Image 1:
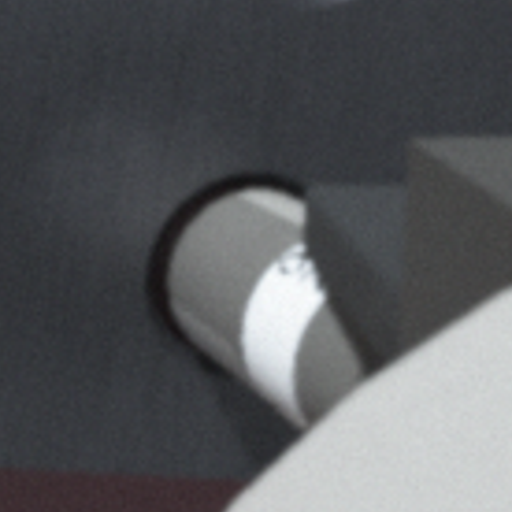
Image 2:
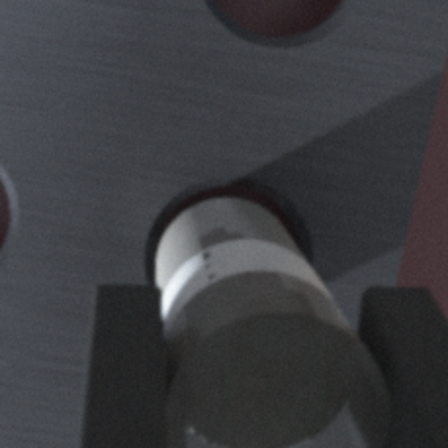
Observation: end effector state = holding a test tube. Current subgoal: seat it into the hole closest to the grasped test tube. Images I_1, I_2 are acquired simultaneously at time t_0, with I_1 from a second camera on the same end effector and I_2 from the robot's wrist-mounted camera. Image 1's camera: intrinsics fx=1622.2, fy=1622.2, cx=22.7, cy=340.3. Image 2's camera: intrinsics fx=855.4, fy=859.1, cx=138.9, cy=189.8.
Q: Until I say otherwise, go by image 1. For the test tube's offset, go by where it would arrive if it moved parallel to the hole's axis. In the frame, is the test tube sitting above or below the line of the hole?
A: Above
